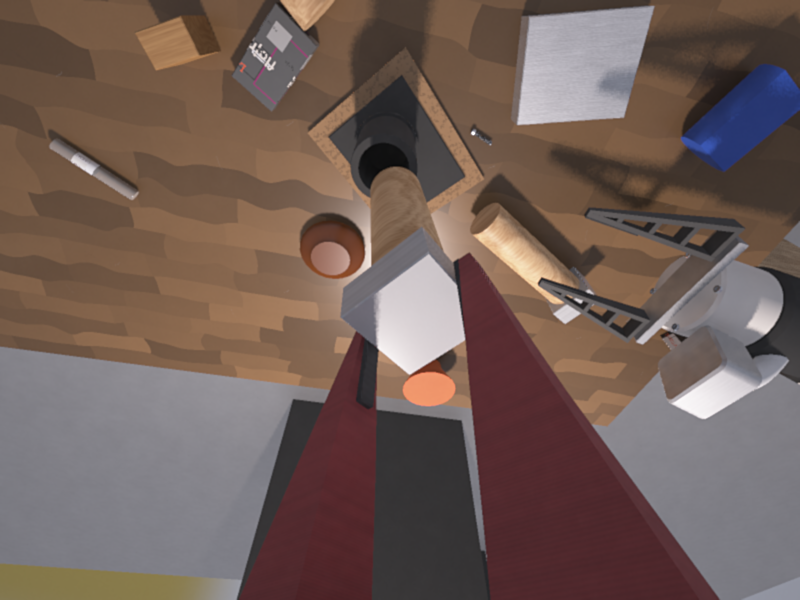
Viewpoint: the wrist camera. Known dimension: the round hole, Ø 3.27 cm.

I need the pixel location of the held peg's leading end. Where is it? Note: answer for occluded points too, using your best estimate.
[395, 193]
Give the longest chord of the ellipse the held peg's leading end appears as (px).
51 px
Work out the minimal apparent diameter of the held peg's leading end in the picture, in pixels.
50 px
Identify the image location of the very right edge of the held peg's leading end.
[421, 194]
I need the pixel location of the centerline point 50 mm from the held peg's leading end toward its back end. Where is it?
[401, 226]
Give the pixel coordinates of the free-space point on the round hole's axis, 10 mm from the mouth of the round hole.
[383, 175]
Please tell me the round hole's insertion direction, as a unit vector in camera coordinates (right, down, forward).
[0.00, -0.61, 0.79]
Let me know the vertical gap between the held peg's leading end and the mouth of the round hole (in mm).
16 mm
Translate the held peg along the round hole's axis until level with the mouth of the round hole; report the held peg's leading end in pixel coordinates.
[396, 183]
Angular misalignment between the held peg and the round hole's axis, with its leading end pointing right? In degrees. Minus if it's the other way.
-4
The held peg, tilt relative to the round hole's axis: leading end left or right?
Left
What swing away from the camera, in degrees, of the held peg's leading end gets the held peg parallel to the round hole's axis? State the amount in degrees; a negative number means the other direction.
-3
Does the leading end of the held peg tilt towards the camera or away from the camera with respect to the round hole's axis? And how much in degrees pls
Away, 3 degrees
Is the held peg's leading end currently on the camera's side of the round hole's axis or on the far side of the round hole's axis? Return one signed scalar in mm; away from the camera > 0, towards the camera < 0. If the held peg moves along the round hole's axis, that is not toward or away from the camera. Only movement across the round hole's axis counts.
8
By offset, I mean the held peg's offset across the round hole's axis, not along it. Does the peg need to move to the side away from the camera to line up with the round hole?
No
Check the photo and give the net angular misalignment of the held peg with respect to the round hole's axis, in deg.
5 degrees
